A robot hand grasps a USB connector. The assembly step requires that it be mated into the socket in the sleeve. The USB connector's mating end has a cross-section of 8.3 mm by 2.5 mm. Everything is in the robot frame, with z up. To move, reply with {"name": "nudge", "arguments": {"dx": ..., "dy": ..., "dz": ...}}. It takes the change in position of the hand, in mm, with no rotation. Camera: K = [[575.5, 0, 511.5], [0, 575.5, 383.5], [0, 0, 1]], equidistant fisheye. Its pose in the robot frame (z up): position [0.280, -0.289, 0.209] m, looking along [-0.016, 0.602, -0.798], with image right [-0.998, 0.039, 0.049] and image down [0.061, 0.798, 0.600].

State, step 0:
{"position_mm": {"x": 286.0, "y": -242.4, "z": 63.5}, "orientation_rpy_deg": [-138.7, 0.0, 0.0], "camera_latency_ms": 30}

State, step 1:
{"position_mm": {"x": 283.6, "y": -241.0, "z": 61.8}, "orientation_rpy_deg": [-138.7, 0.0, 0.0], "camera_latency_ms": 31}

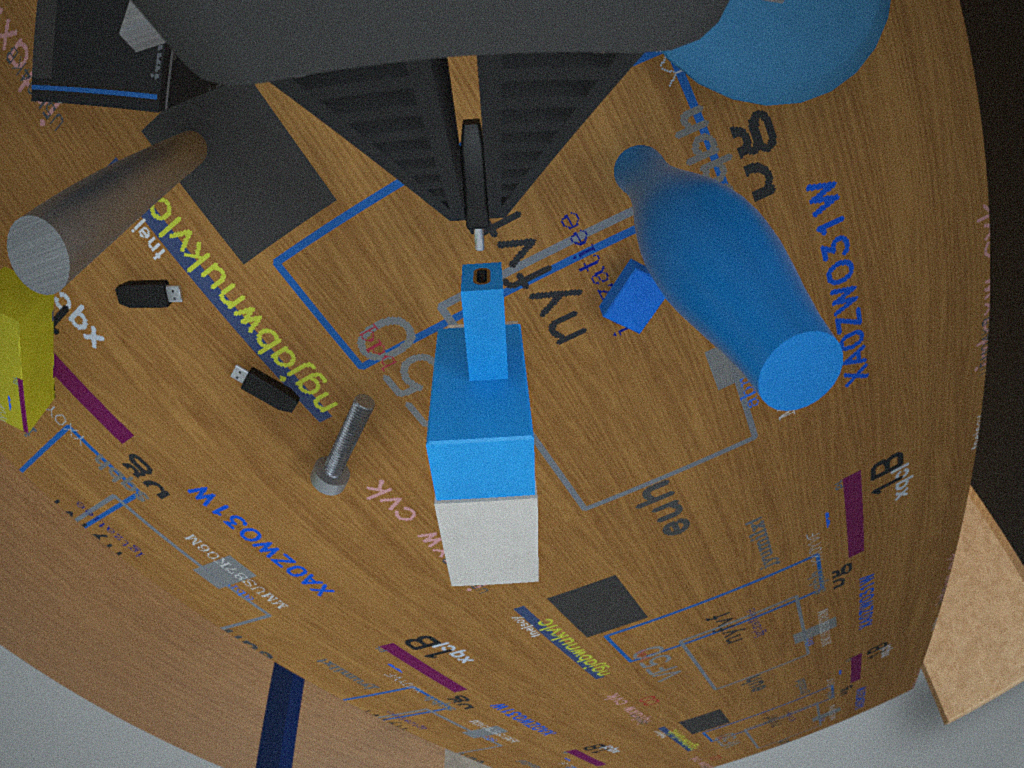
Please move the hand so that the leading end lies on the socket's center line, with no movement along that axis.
{"name": "nudge", "arguments": {"dx": 0.1, "dy": 0.0, "dz": 0.0}}
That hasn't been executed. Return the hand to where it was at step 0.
{"name": "nudge", "arguments": {"dx": 2.4, "dy": -1.4, "dz": 1.7}}
